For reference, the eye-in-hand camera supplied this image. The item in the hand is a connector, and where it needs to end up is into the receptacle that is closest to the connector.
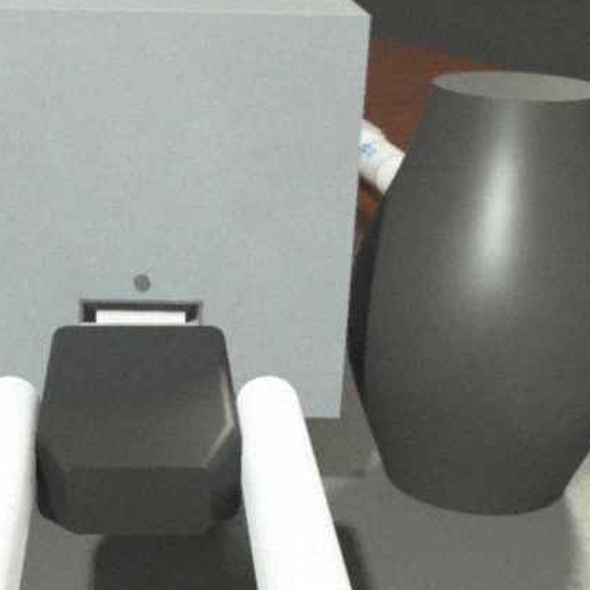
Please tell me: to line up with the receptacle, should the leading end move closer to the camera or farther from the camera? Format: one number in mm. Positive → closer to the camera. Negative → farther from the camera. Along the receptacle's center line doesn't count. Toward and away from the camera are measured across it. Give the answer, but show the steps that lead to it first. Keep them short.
Leading end at (138, 339), receptacle at (140, 322)
Gap along the axis ≈ 9.1 mm
Pushed straight in, it lands at (138, 314)
Its miss has a component of 7.8 px closer to the camera
Scale that way ≈ 7.46 px/mm
Offset = 7.8 / 7.46 = 1.0 mm
So: -1.0
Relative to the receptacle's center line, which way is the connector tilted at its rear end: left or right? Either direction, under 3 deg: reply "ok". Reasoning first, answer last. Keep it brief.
Leading end at (138, 339)
30 mm back along its center line: (138, 440)
If it were straight, that would be at (138, 440)
The difference has a component of 0.0 px right
At about 9.93 px/mm, that's 0.0 / 9.93 = 0.0 mm
Its rear end leans asin(0.0 / 30) = 0° that way
So: ok
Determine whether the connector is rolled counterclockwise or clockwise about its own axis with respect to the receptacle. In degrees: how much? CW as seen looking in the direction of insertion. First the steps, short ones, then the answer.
Across its leading end, its midline runs from (80, 339) to (196, 339)
Matched to the receptacle, that would run from (80, 338) to (196, 340)
So it's rolled about 1° counterclockwise
So: counterclockwise, 1 deg
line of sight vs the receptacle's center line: 19 deg
